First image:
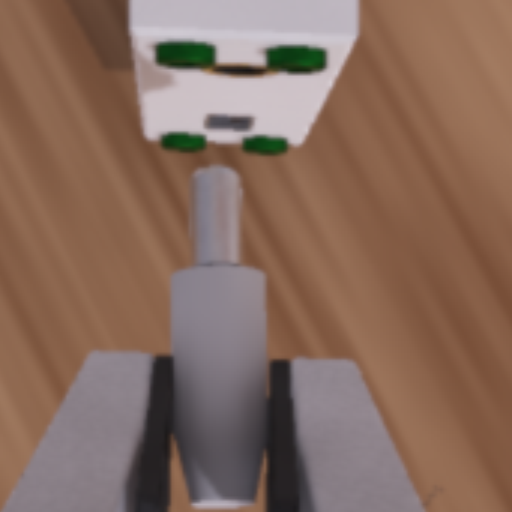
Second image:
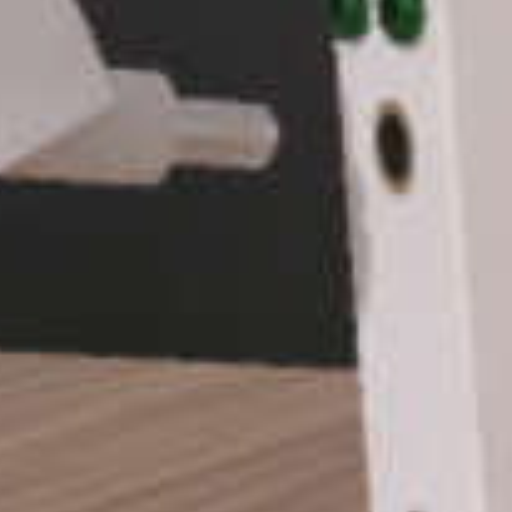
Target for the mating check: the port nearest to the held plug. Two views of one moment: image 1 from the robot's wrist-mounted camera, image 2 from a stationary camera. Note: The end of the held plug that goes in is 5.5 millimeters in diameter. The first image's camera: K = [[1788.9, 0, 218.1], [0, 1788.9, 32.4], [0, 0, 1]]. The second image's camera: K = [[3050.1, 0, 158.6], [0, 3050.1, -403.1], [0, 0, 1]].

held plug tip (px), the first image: [214, 171]
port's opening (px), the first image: [239, 70]
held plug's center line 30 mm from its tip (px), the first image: [222, 467]
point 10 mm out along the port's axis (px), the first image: [236, 164]
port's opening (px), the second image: [394, 147]
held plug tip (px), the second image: [267, 137]
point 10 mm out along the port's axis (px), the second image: [290, 159]
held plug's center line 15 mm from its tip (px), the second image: [111, 125]
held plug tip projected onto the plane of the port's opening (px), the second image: [381, 124]
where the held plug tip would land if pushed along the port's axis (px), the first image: [218, 66]
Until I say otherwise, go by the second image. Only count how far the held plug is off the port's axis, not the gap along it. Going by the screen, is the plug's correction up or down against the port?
The correction is down on the screen.
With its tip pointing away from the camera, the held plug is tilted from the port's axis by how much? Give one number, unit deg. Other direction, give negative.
4
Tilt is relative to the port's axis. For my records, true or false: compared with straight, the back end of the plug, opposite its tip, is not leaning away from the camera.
True
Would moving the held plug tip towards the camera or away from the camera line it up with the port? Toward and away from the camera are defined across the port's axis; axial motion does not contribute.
towards
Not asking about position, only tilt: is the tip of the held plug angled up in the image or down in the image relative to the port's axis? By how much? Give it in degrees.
down, 9 degrees
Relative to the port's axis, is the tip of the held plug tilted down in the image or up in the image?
down
